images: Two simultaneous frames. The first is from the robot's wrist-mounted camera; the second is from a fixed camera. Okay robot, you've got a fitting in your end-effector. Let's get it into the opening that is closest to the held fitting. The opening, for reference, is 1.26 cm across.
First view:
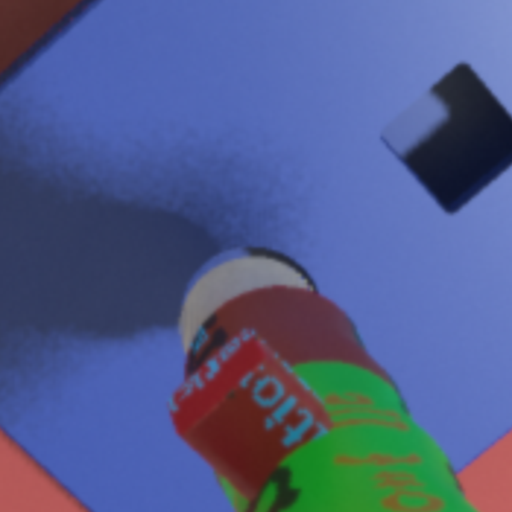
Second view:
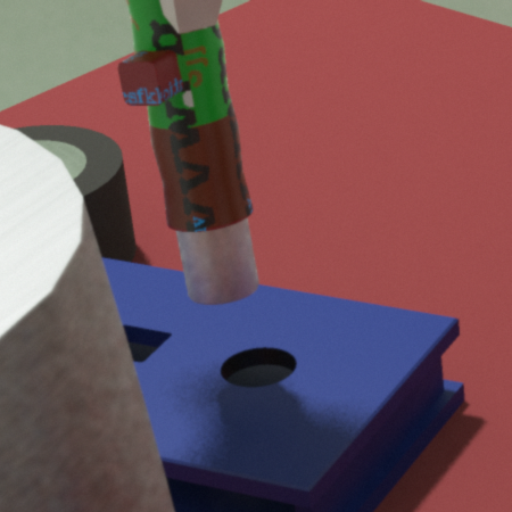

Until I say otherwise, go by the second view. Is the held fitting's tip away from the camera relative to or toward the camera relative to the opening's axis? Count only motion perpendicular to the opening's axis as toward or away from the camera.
Toward
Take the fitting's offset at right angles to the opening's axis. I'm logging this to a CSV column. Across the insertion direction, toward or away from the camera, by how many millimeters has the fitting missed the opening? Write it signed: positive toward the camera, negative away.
1.4
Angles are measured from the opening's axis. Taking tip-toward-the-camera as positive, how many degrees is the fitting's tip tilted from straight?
8 degrees
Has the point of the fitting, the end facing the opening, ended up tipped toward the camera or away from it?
Toward the camera
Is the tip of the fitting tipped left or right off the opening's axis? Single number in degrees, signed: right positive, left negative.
+3
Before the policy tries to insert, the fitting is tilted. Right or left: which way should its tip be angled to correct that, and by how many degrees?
Left, 3 degrees
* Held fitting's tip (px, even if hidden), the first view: [250, 323]
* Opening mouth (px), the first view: [252, 313]
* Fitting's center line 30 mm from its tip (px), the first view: [320, 457]
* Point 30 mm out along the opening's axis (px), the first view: [256, 435]
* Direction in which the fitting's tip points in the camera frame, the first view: [-0.28, -0.37, 0.88]
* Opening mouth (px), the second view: [258, 367]
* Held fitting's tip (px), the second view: [224, 291]
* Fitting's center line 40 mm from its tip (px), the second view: [179, 51]
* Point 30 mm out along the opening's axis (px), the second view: [237, 203]
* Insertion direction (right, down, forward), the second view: [0.09, 0.87, 0.49]
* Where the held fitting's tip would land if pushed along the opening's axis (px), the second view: [235, 374]
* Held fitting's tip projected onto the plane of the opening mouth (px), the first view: [249, 269]
